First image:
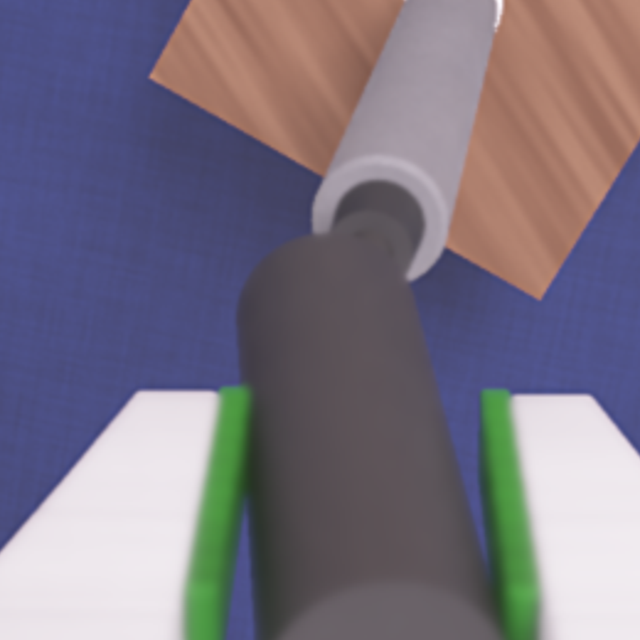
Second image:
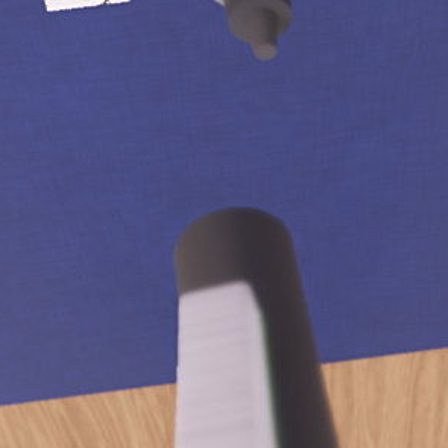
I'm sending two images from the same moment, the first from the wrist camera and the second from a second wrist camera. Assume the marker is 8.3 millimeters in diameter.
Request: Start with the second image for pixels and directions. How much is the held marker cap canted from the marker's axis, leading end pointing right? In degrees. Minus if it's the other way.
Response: -2

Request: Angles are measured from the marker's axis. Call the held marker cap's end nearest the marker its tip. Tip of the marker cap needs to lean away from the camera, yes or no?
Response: No

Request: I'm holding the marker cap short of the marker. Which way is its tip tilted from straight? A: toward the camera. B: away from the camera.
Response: B

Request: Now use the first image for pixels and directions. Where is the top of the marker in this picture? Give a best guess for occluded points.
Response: x=362, y=273

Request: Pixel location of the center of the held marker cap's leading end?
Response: x=325, y=314

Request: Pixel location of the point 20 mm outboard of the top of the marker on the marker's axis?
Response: x=329, y=368

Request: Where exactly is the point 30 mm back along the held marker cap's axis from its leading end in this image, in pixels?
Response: x=363, y=548

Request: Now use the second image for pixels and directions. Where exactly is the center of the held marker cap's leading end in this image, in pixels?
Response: x=233, y=250

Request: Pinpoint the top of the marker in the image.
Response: x=265, y=52

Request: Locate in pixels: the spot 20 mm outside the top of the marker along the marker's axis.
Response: x=289, y=190

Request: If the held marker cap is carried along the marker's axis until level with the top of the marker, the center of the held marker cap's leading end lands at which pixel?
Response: x=208, y=63

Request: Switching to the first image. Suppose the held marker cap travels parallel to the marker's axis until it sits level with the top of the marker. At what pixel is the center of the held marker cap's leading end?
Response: x=369, y=196
